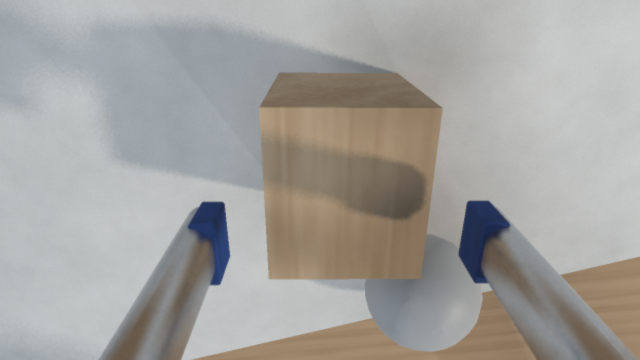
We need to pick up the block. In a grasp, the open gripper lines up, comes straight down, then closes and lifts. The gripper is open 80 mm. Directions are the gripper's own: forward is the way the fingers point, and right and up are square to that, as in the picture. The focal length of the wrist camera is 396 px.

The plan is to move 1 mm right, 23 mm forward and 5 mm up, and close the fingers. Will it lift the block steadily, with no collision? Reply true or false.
true

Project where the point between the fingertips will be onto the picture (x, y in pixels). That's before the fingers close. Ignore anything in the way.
(342, 187)

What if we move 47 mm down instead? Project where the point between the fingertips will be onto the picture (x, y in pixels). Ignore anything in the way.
(342, 334)

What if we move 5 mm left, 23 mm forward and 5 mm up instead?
(328, 187)
